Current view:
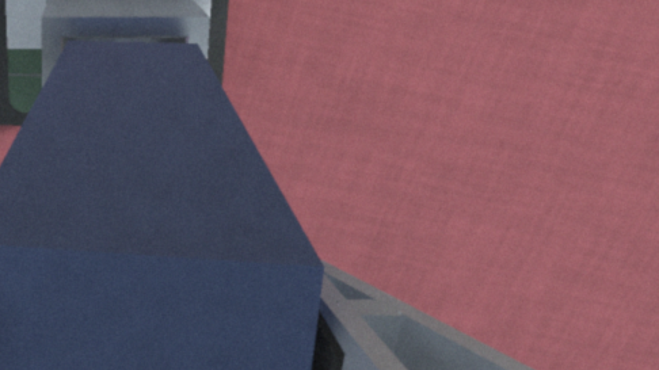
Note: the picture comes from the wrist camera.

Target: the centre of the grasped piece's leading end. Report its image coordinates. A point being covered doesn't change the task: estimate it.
(130,88)

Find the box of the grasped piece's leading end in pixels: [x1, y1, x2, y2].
[66, 40, 197, 134]

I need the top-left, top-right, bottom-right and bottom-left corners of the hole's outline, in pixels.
(62,38), (186,38), (181,124), (63,122)

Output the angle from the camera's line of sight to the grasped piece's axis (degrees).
14

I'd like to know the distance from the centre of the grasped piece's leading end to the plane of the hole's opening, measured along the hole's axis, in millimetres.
13.5

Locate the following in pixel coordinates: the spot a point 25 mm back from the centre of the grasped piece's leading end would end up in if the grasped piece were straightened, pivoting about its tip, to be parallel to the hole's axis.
(134,113)

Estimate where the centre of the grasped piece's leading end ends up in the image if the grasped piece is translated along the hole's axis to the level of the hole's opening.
(128,76)

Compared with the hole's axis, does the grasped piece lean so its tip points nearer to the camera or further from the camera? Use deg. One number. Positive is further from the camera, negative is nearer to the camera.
3

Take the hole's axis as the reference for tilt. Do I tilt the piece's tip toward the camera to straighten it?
Yes.

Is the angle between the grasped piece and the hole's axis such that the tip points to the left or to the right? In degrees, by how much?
3° right

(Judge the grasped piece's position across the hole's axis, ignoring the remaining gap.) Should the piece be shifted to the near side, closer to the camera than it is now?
No

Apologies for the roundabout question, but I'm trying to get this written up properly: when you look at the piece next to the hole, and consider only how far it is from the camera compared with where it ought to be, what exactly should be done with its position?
Move it farther from the camera

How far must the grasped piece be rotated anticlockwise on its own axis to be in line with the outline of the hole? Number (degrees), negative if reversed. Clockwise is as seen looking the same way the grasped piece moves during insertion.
1
